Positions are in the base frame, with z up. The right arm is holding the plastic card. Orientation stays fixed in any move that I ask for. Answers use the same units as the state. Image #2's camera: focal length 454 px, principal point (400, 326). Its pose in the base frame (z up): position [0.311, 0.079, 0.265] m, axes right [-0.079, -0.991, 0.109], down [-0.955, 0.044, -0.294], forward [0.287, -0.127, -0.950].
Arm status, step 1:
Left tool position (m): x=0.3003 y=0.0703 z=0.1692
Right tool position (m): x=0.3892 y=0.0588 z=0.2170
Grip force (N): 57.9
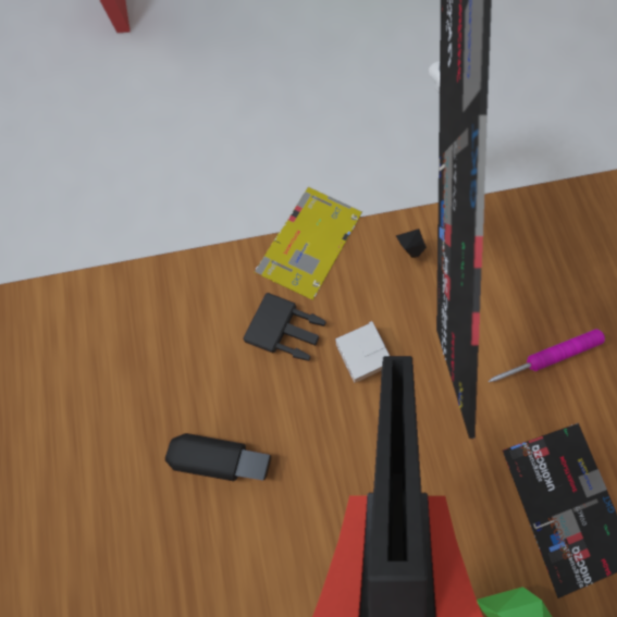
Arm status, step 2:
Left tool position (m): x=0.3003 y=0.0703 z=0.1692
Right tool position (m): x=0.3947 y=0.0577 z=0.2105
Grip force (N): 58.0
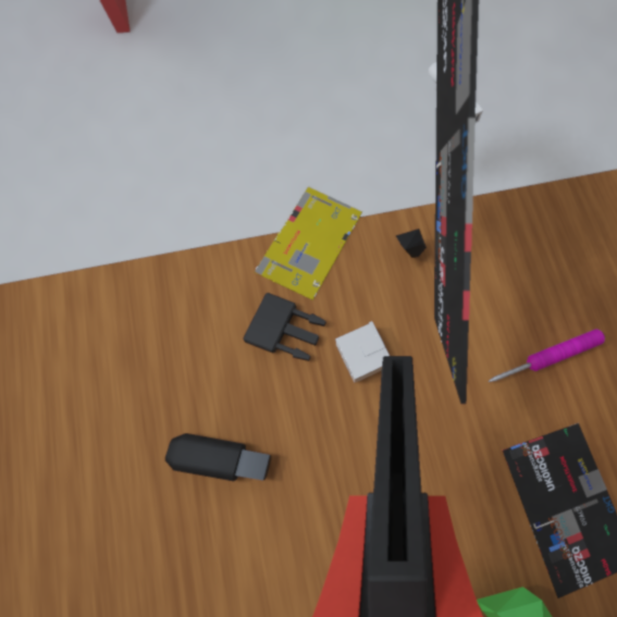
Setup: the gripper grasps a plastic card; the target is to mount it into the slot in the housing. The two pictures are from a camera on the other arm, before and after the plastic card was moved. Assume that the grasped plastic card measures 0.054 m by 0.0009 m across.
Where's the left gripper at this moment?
x=0.3003 y=0.0703 z=0.1692

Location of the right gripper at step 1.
x=0.3892 y=0.0588 z=0.2170

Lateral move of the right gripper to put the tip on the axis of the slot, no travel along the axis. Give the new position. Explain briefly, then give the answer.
Now at x=0.3947 y=0.0577 z=0.2105
Move by x=-0.0105 y=0.0124 z=0.0124
x: 0.3947 - 0.0105 = 0.3842
y: 0.0577 + 0.0124 = 0.0701
z: 0.2105 + 0.0124 = 0.2229
Answer: x=0.3842 y=0.0701 z=0.2229
